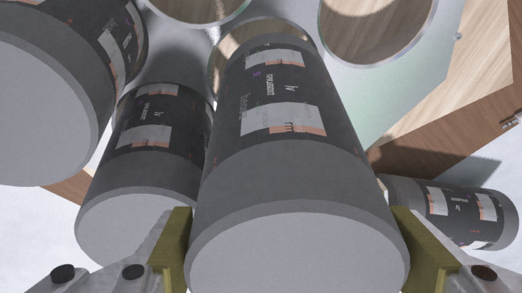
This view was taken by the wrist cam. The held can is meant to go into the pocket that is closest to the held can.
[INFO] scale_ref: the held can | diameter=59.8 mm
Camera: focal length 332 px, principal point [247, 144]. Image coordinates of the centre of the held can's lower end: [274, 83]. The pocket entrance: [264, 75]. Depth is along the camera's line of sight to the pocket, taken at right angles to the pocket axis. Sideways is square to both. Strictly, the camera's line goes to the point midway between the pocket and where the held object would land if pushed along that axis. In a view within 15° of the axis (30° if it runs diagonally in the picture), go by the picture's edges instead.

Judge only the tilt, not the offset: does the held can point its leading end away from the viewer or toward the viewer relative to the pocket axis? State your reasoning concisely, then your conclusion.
Leading end at [274, 83]
50 mm back along its center line: [279, 130]
If it were straight, that would be at [292, 131]
The difference has a component of 4.3 px toward the viewer
At about 1.8 px/mm, that's 4.3 / 1.8 = 2.4 mm
Its rear end leans asin(2.4 / 50) = 3° that way, so its leading end points away from the viewer
Answer: Away

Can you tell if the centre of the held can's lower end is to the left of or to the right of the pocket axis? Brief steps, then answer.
Leading end at [274, 83], pocket at [264, 75]
Gap along the axis ≈ 11.8 mm
Pushed straight in, it lands at [271, 75]
Its miss has a component of 6.4 px to the right
Scale that way ≈ 1.67 px/mm
Offset = 6.4 / 1.67 = 3.8 mm
Answer: Right

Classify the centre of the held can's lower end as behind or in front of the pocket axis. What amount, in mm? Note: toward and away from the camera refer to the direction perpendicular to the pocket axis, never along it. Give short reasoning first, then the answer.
Leading end at [274, 83], pocket at [264, 75]
Gap along the axis ≈ 11.8 mm
Pushed straight in, it lands at [271, 75]
Its miss has a component of 2.8 px away from the viewer
Scale that way ≈ 1.52 px/mm
Offset = 2.8 / 1.52 = 1.8 mm
Answer: 1.8 mm behind

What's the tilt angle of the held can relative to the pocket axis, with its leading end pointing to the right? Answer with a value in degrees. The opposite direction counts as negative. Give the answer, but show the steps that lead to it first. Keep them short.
Leading end at [274, 83]
50 mm back along its center line: [279, 130]
If it were straight, that would be at [292, 131]
The difference has a component of 12.0 px to the left
At about 2.22 px/mm, that's 12.0 / 2.22 = 5.4 mm
Its rear end leans asin(5.4 / 50) = 6° that way, so its leading end points to the right
Answer: 6

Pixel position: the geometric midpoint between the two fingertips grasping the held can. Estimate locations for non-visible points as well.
[288, 233]

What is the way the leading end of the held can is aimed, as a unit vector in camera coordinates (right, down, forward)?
[0.02, -0.57, 0.82]

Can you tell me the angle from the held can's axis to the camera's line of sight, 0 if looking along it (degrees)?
25

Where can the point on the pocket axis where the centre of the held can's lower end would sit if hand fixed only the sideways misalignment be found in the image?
[267, 83]
